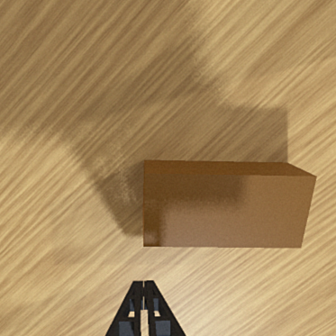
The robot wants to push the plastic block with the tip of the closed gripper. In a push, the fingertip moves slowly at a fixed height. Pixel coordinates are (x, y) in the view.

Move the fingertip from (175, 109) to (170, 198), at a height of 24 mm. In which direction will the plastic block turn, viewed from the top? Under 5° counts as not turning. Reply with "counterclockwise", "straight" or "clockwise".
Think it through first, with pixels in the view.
In the view, it goes mostly down.
The center of mass is at (219, 202). Projected to the push's height, it's at (224, 209).
The push's line passes left of the center of mass.
Pushing down, left of the center of mass, turns it counterclockwise.
Answer: counterclockwise
